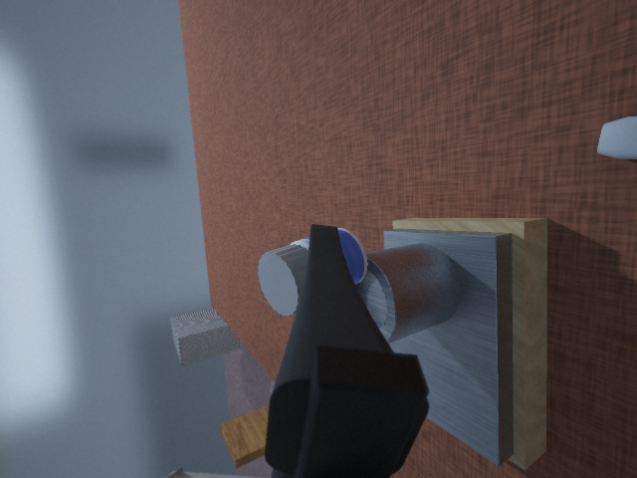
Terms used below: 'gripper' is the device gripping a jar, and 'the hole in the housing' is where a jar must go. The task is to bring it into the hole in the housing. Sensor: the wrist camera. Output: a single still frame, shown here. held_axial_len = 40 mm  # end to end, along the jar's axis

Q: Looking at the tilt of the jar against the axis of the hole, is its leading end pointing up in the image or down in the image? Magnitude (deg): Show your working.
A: Leading end at [347, 255]
30 mm back along its center line: [296, 276]
If it were straight, that would be at [287, 266]
The difference has a component of 12.2 px down in the image
At about 2.49 px/mm, that's 12.2 / 2.49 = 4.9 mm
Its back end leans asin(4.9 / 30) = 9° that way, so its leading end points up in the image
Answer: 9° up
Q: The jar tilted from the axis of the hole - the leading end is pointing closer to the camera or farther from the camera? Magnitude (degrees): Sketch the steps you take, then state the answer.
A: If it were straight, the jar would be seen about 55° from end-on
It's seen about 46° from end-on
Its back end leans 55 - 46 = 9° closer to the camera, so its leading end points farther from the camera
Answer: 9° farther
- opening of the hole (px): [362, 300]
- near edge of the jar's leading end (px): [364, 249]
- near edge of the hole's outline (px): [382, 298]
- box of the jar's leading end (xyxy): [329, 231, 366, 279]
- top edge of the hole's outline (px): [355, 270]
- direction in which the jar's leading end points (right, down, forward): [0.73, -0.24, 0.64]
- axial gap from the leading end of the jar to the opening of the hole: 4.6 mm
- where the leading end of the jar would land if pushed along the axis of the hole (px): [355, 254]
